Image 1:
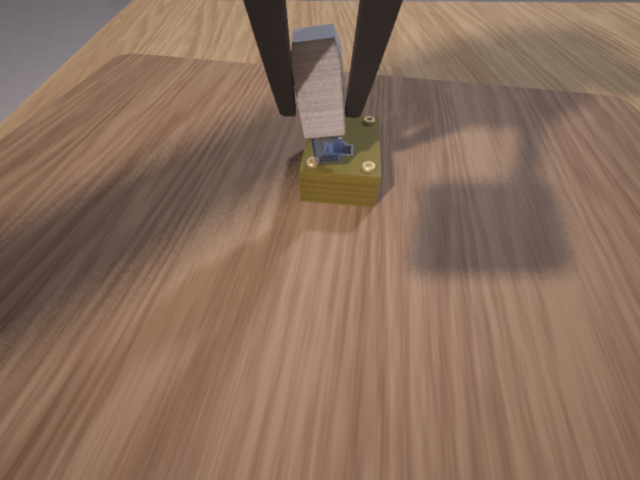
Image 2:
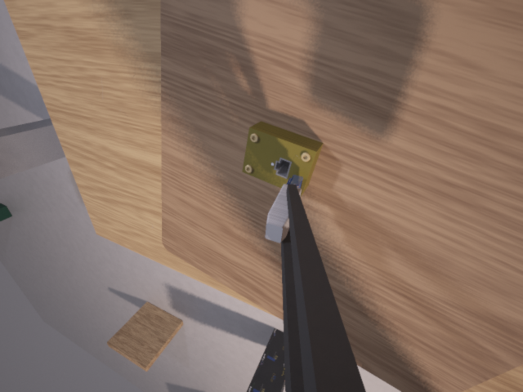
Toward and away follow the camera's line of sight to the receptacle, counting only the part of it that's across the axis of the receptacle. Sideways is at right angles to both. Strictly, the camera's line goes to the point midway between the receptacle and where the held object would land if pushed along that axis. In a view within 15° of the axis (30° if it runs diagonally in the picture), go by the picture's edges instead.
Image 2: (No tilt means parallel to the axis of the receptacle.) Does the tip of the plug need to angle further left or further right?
Further right
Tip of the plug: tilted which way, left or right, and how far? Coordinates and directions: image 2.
8° to the left
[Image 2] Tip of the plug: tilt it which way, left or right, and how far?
8° to the right
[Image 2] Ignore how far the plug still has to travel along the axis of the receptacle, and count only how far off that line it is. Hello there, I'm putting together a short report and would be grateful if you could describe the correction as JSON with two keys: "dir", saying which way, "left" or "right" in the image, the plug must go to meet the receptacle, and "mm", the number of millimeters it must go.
{"dir": "left", "mm": 13}
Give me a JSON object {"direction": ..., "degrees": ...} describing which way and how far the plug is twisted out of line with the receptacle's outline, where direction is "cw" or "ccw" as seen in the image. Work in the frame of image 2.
{"direction": "ccw", "degrees": 5}
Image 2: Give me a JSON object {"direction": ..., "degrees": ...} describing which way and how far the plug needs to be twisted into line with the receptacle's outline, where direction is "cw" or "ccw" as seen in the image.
{"direction": "cw", "degrees": 5}
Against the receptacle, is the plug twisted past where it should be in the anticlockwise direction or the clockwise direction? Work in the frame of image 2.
anticlockwise
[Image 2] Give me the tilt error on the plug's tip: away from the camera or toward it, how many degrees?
Toward the camera, 5°
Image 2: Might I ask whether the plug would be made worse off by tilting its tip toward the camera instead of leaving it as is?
Yes
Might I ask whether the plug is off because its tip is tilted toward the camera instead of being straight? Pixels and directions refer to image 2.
Yes
